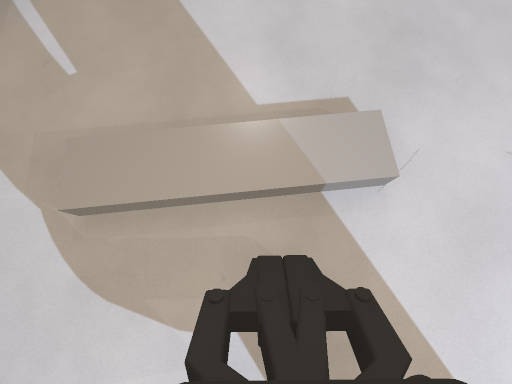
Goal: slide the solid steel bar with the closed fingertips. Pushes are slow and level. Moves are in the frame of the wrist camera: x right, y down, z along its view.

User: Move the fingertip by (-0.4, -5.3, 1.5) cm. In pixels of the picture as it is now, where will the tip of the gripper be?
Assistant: (268, 138)

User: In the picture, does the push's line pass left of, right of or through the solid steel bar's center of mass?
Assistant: Right of it

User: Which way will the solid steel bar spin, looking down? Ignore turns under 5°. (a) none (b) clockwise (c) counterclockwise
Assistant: c
